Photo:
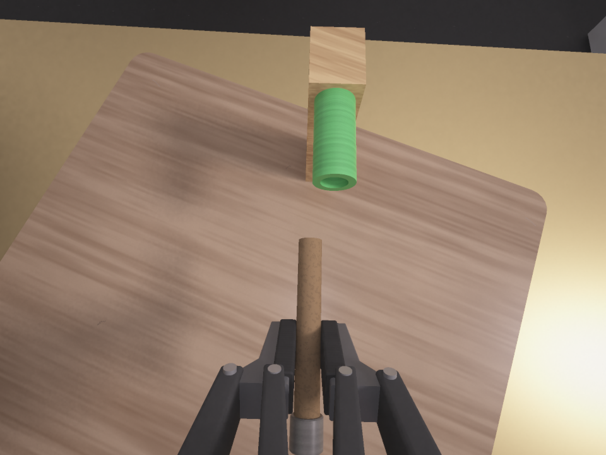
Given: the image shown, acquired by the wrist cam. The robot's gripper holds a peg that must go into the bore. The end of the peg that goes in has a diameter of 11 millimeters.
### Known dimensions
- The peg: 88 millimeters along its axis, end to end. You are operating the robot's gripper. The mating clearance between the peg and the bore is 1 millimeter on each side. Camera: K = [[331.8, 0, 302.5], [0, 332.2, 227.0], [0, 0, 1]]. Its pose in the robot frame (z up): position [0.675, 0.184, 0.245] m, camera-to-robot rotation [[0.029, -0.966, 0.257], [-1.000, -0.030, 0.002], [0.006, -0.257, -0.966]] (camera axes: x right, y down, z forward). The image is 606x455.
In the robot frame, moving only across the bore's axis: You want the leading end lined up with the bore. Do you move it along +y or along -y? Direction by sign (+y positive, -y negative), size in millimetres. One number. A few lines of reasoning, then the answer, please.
Move right ≈ 10.8 mm, along [0.00, -1.00, 0.06]
Move to the far side ≈ -10.5 mm, along [0.00, -0.06, -1.00]
y: 10.8 × -1.0 + -10.5 × -0.06 = -10.2 mm
Answer: -10.2

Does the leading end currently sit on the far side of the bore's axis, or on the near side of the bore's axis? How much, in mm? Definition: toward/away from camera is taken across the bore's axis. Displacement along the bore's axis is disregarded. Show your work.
Leading end at [310, 240], bore at [334, 182]
Gap along the axis ≈ 24.9 mm
Pushed straight in, it lands at [311, 190]
Its miss has a component of 8.2 px to the far side
Scale that way ≈ 0.79 px/mm
Offset = 8.2 / 0.79 = 10.4 mm
Answer: far side, 10.4 mm

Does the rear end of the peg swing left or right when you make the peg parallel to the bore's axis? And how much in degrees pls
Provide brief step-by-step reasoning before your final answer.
Leading end at [310, 240]
50 mm back along its center line: [308, 352]
If it were straight, that would be at [307, 352]
The difference has a component of 0.4 px right
At about 2.3 px/mm, that's 0.4 / 2.3 = 0.2 mm
Its rear end leans asin(0.2 / 50) = 0° that way
Answer: 0°

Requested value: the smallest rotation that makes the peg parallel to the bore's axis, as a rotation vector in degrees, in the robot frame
[0, 0, 0]

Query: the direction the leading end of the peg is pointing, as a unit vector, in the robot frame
[1.00, 0.00, 0.00]

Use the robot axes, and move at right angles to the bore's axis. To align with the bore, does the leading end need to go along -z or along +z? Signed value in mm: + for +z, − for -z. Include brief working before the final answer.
Move right ≈ 10.8 mm, along [0.00, -1.00, 0.06]
Move to the far side ≈ -10.5 mm, along [0.00, -0.06, -1.00]
z: 10.8 × 0.06 + -10.5 × -1.0 = 11.1 mm
Answer: 11.1
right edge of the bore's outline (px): [348, 182]
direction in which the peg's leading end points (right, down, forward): [0.03, -0.97, 0.26]
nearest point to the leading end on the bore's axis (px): [334, 235]
